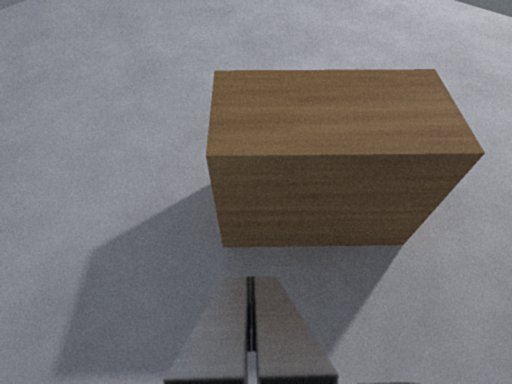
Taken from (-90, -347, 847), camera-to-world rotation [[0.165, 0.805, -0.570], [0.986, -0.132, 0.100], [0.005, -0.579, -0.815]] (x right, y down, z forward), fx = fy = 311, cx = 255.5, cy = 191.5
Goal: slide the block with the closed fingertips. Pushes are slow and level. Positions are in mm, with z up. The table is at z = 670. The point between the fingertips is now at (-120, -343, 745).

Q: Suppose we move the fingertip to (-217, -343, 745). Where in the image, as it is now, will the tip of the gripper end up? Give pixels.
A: (221, 103)

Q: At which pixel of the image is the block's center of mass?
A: (318, 166)

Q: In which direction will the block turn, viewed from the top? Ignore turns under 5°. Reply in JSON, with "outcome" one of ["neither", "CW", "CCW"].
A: {"outcome": "CW"}

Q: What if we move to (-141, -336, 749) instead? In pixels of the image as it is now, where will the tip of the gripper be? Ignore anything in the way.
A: (262, 231)

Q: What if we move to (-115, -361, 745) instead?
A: (197, 323)

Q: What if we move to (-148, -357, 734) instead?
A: (204, 241)

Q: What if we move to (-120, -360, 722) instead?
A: (207, 323)

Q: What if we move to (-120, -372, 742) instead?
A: (163, 314)
